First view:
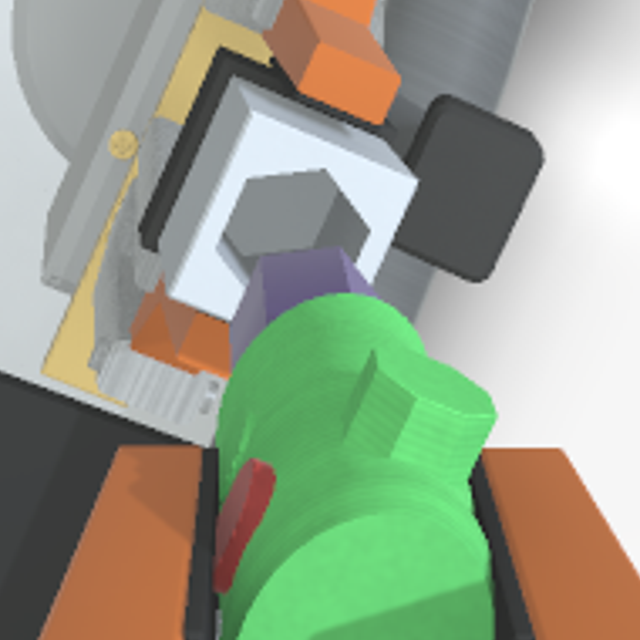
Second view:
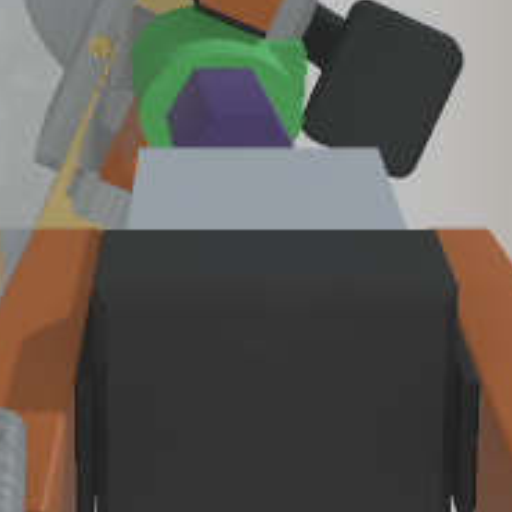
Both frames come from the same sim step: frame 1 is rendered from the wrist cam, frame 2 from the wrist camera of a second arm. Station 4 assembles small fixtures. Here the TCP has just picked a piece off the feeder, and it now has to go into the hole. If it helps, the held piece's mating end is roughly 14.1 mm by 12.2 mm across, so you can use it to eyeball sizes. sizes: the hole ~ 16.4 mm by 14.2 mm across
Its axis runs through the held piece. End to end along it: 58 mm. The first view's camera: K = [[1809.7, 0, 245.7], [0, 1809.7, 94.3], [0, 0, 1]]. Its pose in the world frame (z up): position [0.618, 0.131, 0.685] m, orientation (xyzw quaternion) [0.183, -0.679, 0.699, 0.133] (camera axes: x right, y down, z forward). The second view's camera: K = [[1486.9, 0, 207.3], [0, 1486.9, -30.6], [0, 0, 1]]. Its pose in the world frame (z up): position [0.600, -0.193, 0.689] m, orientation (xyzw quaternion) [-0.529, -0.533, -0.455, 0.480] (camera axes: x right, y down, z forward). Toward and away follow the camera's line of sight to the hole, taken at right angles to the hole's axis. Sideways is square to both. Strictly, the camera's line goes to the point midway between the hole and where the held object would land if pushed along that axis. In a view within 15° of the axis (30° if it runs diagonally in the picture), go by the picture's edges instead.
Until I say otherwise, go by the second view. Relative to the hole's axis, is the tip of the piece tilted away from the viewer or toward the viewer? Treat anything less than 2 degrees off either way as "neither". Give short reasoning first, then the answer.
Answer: Tip at [242, 168]
50 mm back along its center line: [202, 65]
If it were straight, that would be at [234, 54]
The difference has a component of 7.7 px away from the viewer
At about 6.82 px/mm, that's 7.7 / 6.82 = 1.1 mm
Its back end leans asin(1.1 / 50) = 1° that way, so its tip points toward the viewer
=> neither
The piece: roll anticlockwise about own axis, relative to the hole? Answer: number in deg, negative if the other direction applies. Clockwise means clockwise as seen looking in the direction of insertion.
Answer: 1
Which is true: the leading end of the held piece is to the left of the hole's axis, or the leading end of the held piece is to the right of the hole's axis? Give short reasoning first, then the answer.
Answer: Tip at [242, 168], hole at [257, 247]
Gap along the axis ≈ 26.6 mm
Pushed straight in, it lands at [248, 262]
Its miss has a component of 9.9 px to the left
Scale that way ≈ 10.92 px/mm
Offset = 9.9 / 10.92 = 0.9 mm
=> left
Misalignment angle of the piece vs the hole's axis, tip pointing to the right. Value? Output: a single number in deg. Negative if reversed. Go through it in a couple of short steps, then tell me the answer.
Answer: Tip at [242, 168]
50 mm back along its center line: [202, 65]
If it were straight, that would be at [234, 54]
The difference has a component of 32.2 px to the left
At about 7.03 px/mm, that's 32.2 / 7.03 = 4.6 mm
Its back end leans asin(4.6 / 50) = 5° that way, so its tip points to the right
=> 5
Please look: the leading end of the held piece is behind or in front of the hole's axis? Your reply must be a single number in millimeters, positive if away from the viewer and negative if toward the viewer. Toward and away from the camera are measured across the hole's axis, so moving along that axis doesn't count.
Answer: 1.4
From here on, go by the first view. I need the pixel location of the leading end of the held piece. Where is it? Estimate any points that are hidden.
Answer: [307, 313]
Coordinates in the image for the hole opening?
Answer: [293, 239]
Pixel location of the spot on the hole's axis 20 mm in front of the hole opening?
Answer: [317, 291]
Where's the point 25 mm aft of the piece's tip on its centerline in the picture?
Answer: [325, 428]
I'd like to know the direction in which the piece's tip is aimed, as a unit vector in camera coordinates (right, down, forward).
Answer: [-0.02, -0.23, 0.97]
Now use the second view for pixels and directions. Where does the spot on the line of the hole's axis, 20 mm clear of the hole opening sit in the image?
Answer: [251, 175]
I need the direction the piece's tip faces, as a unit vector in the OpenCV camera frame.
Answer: [0.09, 0.16, -0.98]
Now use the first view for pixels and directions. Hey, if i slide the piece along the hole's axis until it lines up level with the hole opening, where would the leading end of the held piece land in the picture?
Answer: [276, 241]
